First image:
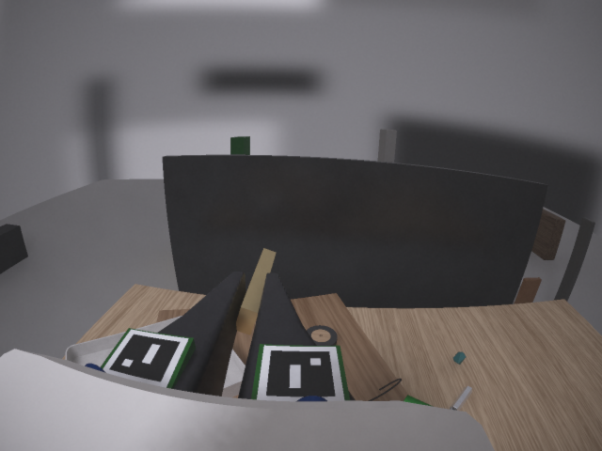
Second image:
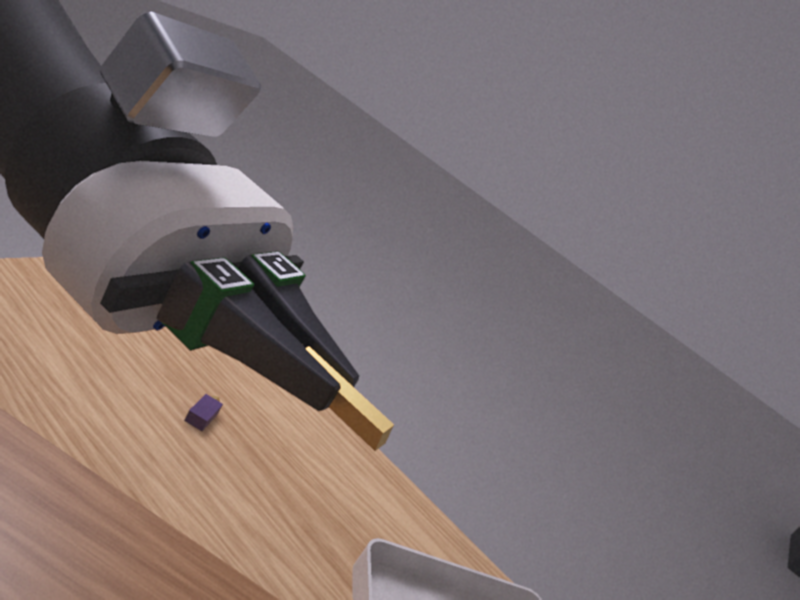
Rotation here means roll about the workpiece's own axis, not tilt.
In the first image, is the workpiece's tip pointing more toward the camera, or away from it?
Away
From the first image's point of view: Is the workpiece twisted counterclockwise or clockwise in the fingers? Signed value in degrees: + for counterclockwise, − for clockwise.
-18
